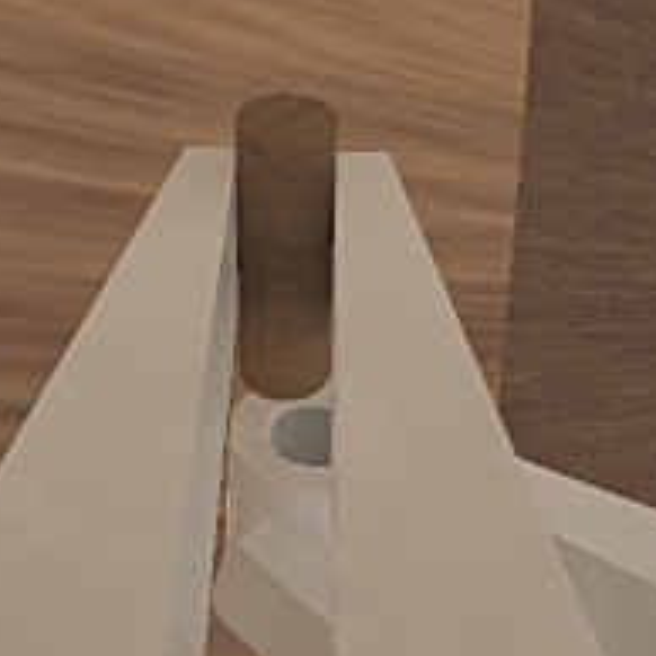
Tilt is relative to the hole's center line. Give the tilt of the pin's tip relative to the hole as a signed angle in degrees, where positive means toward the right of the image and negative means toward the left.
+3°
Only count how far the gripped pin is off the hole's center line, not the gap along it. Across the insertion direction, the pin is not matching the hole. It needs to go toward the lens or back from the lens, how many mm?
Back from the lens, 2.8 mm.
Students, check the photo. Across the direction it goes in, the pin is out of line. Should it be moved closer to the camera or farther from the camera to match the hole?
Farther
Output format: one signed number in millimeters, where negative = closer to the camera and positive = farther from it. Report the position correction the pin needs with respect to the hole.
2.8
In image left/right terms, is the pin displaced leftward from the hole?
Yes
